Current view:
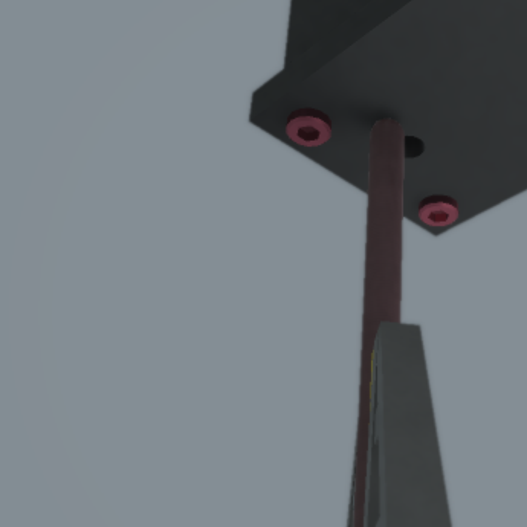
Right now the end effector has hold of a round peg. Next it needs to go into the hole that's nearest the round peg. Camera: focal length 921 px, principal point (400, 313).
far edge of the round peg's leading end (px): (387, 128)
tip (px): (387, 122)
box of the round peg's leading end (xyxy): [379, 117, 395, 128]
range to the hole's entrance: 12.3 cm
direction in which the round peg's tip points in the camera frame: [0.02, -0.87, 0.50]
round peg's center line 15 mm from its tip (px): (384, 219)
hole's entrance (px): (407, 147)

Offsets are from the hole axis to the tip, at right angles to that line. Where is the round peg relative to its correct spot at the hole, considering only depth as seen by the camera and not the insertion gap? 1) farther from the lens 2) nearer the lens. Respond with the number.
2
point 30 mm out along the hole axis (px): (403, 350)
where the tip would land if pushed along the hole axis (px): (387, 121)
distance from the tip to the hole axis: 6 mm
